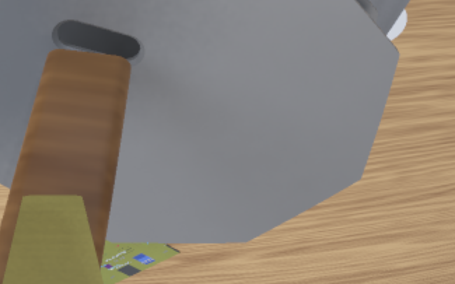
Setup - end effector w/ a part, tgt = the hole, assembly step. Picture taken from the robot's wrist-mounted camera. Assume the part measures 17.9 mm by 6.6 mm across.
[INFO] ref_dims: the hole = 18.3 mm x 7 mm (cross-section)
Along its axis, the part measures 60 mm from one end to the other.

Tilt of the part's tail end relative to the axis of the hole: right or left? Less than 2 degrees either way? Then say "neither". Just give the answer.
neither

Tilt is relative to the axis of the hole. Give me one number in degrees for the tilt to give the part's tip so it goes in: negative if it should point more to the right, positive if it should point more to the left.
+2°

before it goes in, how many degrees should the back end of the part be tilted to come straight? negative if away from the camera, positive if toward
+8°

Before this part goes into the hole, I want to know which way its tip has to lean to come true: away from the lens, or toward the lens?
Away from the lens

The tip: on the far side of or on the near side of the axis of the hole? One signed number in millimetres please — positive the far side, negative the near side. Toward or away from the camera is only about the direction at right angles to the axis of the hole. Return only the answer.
2.2

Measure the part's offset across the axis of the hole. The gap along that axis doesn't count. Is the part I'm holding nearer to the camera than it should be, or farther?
It's farther than it should be.

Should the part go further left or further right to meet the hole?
right

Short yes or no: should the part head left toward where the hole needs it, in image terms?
No

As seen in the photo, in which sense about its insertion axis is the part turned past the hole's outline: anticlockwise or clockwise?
anticlockwise

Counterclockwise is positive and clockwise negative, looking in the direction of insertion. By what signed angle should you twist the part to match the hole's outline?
-12°
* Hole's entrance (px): x=98, y=44
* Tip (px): x=89, y=59
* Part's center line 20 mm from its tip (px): x=73, y=135
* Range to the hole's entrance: 11.5 cm
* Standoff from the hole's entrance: 2.8 mm
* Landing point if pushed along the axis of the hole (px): x=90, y=51
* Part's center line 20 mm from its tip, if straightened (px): x=78, y=125
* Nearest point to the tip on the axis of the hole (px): x=97, y=52
